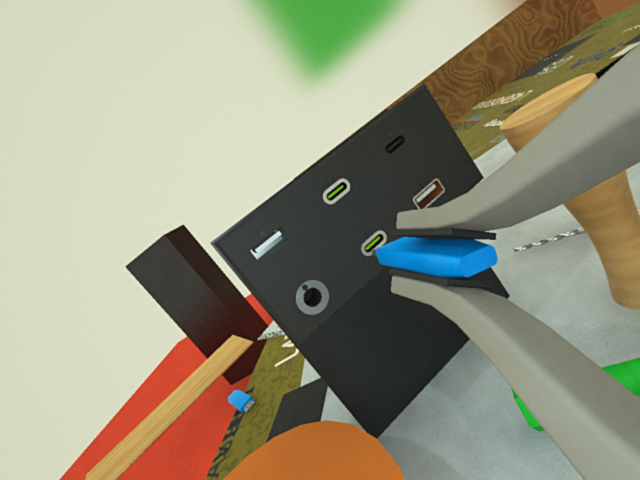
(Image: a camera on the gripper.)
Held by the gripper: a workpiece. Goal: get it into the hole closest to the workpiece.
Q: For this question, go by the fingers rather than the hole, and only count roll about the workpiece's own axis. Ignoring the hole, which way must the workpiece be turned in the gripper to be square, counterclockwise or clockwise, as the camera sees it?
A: It must be turned clockwise in the gripper.
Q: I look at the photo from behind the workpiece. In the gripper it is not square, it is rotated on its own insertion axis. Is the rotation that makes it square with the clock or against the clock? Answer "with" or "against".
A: with
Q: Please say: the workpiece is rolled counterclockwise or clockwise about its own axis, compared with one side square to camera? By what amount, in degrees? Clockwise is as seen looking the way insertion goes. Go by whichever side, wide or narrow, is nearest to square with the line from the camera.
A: counterclockwise, 27 degrees
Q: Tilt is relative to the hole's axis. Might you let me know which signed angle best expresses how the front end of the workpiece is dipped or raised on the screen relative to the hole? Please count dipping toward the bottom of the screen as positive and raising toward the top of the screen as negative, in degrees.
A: -2°
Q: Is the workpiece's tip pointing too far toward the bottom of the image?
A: No
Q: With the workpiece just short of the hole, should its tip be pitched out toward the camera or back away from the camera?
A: Out toward the camera
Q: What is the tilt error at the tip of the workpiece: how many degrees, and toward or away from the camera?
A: 3° away from the camera
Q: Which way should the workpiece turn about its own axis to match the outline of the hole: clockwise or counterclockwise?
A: counterclockwise
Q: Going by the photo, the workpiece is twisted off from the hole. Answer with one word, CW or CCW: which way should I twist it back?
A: CCW
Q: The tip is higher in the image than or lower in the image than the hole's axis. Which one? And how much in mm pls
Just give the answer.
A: lower, 2.1 mm
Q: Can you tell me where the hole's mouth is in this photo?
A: [374, 243]
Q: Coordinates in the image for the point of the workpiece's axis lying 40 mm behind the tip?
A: [470, 260]
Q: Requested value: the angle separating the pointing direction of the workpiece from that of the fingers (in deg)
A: 2 degrees
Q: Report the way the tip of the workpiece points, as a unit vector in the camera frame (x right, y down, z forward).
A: [-0.24, -0.02, 0.97]
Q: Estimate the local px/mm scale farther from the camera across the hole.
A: 2.7
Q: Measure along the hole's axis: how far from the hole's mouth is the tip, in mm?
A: 6.9 mm
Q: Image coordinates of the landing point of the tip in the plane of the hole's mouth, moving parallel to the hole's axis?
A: [372, 249]
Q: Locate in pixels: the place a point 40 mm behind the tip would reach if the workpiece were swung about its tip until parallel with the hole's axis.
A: [478, 252]
